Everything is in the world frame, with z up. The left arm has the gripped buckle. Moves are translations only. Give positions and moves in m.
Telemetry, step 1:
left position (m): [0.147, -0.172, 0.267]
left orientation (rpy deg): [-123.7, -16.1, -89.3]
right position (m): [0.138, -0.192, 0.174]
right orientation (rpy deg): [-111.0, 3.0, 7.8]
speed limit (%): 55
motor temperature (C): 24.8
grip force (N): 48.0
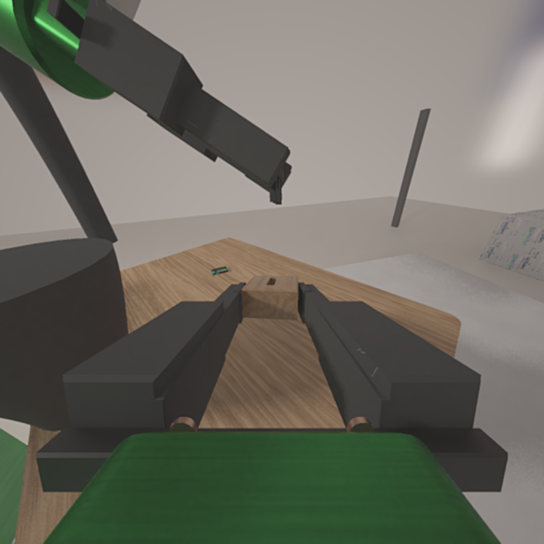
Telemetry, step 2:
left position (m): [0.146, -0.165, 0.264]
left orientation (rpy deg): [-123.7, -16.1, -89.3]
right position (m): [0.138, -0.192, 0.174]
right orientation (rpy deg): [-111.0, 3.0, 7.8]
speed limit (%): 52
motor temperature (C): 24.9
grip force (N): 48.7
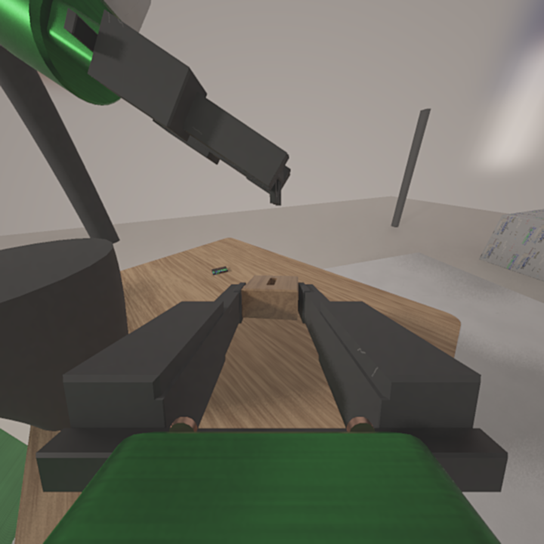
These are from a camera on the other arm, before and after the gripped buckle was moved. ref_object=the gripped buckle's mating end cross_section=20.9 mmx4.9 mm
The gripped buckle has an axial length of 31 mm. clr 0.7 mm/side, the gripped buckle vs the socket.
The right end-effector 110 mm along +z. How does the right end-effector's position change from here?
[0.000, 0.000, 0.110]
